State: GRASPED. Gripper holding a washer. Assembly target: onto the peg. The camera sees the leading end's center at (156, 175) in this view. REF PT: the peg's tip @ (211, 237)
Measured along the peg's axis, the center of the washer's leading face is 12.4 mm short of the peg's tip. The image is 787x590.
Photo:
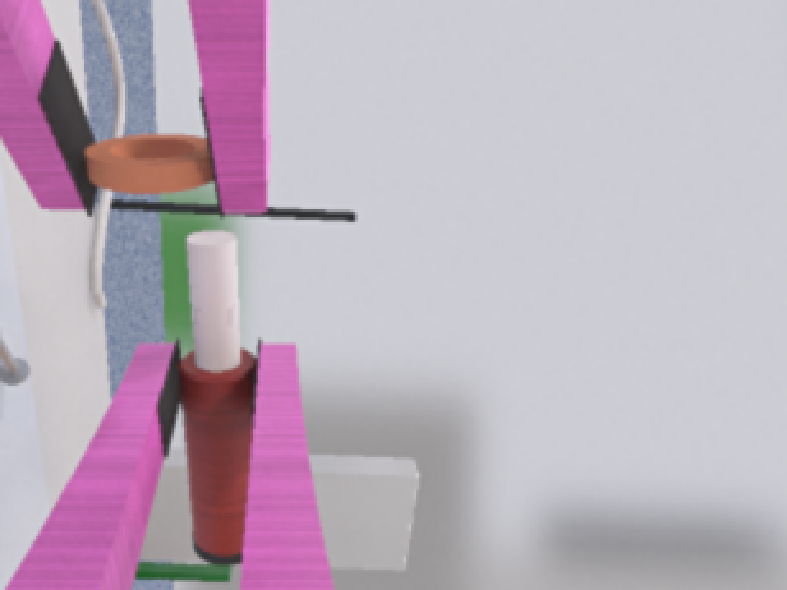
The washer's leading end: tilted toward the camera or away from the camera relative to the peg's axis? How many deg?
4 degrees away
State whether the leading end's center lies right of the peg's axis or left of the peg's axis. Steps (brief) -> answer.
Leading end at (156, 175), peg at (211, 237)
Gap along the axis ≈ 12.4 mm
Pushed straight on, it lands at (163, 252)
Its miss has a component of 48.9 px left
Scale that way ≈ 5.98 px/mm
Offset = 48.9 / 5.98 = 8.2 mm
=> Left
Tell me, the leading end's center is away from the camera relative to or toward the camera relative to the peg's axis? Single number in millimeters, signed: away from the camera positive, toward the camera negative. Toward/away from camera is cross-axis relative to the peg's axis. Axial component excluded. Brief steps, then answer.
Leading end at (156, 175), peg at (211, 237)
Gap along the axis ≈ 12.4 mm
Pushed straight on, it lands at (163, 252)
Its miss has a component of 12.7 px toward the camera
Scale that way ≈ 1.75 px/mm
Offset = 12.7 / 1.75 = 7.3 mm
=> -7.3
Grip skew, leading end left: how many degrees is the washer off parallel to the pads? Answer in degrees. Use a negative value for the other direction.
0
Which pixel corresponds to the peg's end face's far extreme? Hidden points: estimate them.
(210, 231)
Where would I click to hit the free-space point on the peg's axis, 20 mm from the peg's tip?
(204, 116)
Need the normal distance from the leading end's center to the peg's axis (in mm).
10.9
